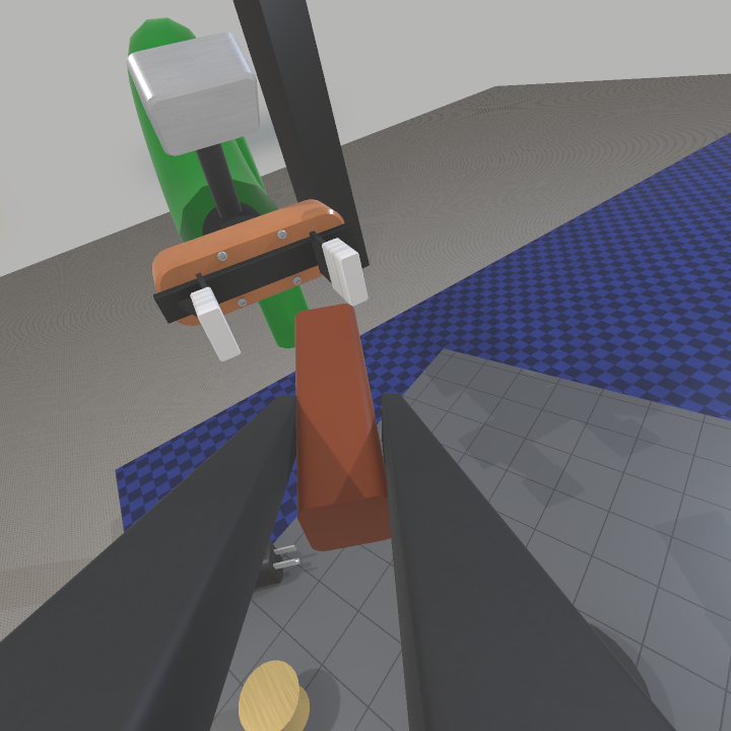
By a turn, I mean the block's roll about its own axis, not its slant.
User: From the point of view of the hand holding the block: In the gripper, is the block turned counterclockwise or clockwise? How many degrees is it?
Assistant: 7 degrees counterclockwise
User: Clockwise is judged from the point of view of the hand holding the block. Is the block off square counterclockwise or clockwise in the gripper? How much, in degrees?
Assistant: 7 degrees counterclockwise
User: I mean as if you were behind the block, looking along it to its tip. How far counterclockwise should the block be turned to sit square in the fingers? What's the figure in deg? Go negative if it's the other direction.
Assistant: -7
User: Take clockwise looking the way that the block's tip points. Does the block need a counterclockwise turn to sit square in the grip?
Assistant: no
